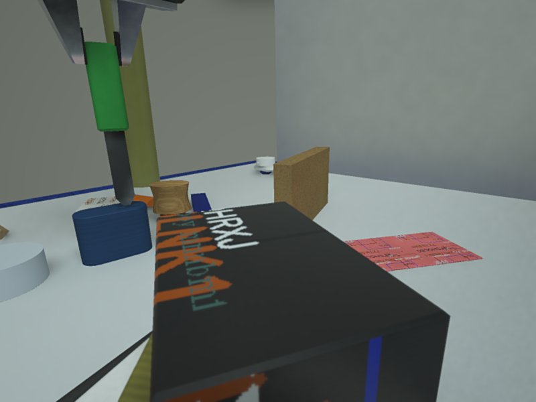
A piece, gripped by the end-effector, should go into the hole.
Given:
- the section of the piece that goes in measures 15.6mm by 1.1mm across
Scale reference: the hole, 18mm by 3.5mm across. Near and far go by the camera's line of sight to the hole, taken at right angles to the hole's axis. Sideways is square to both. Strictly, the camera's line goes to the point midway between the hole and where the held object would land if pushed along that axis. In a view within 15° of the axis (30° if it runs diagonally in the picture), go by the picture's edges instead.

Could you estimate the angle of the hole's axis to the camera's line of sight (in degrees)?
75°

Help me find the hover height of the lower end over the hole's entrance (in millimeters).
1.0 mm

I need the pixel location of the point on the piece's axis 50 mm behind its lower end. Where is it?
(116, 148)

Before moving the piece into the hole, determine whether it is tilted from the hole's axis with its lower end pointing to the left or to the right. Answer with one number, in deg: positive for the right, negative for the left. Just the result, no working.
1

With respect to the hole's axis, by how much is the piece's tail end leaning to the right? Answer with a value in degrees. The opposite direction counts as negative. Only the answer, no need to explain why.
-1

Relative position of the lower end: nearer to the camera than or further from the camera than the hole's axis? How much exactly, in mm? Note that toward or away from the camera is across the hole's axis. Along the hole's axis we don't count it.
Unclear from this view: somewhere between 11.0 mm nearer and 4.0 mm further. A closer look or another angle would help.

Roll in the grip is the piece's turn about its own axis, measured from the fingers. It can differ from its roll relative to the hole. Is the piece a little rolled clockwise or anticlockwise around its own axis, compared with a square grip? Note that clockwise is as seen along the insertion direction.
Clockwise

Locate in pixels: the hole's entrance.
(128, 206)

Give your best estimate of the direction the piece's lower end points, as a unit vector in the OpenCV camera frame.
[0.06, 0.97, 0.24]

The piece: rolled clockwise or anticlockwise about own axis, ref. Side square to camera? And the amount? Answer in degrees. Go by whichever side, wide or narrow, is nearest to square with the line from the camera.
Anticlockwise, 4°

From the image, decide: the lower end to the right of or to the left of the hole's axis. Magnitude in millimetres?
Left, 1.0 mm

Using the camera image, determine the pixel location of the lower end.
(126, 205)

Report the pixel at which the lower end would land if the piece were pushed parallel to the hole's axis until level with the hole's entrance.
(127, 206)

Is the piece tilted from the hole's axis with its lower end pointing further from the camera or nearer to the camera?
Nearer

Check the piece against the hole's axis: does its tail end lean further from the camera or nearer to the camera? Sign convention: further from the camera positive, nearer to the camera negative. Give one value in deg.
3

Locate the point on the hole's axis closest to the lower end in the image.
(128, 205)
